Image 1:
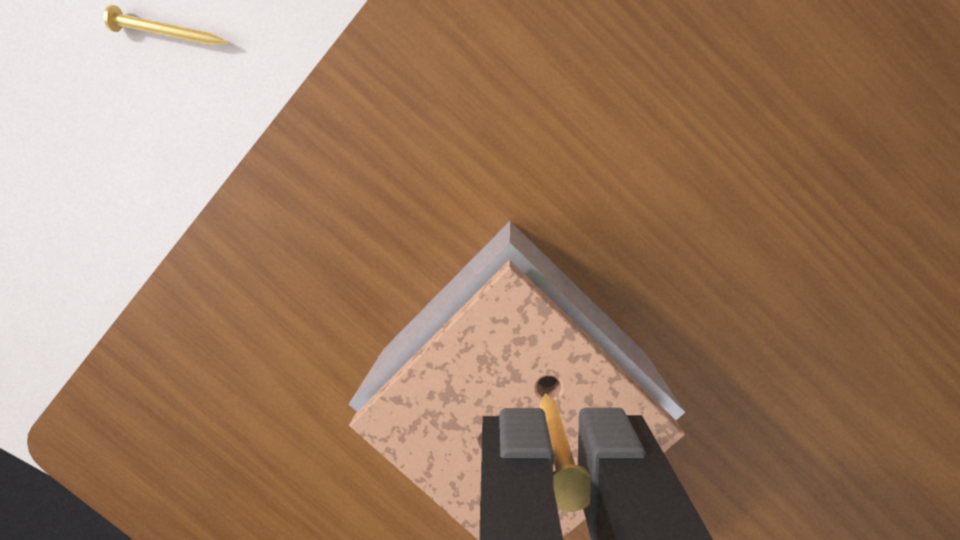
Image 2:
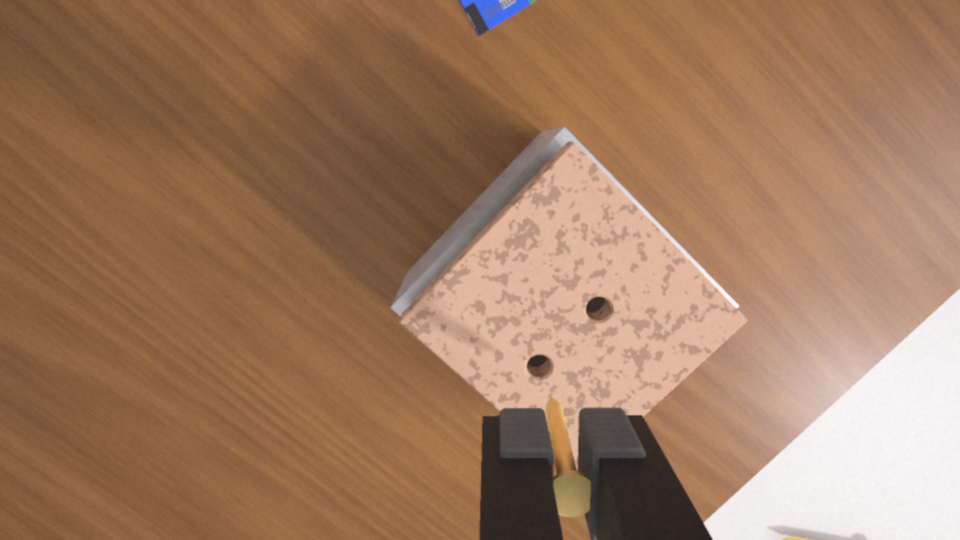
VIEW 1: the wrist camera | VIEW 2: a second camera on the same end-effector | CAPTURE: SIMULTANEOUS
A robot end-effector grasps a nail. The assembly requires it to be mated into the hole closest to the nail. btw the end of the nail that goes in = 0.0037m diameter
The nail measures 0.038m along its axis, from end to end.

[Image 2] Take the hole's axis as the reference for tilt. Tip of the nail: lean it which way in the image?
Left

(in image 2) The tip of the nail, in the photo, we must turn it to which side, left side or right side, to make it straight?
left

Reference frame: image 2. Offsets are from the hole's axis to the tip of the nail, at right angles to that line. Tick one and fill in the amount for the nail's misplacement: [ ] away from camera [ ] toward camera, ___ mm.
Away from camera, 3.5 mm
